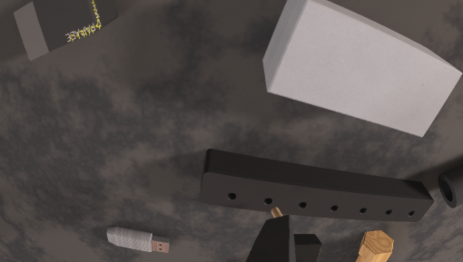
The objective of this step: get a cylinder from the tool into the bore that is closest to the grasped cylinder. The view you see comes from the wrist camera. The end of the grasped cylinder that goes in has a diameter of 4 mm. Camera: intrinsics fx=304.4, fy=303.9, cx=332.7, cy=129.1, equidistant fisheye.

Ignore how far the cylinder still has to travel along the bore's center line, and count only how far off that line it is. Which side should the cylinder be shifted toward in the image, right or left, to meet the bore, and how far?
Left, 2.6 mm

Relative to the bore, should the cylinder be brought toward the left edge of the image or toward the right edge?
It should be brought toward the left edge.

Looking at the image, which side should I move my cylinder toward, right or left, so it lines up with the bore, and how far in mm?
Left, 2.6 mm

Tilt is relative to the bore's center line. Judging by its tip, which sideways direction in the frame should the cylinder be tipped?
Right

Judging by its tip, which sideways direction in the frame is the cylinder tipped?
Left

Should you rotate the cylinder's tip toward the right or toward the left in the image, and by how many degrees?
Toward the right, 11°

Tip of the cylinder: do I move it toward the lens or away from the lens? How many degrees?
Toward the lens, 16°

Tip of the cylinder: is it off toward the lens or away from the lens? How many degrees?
Away from the lens, 16°
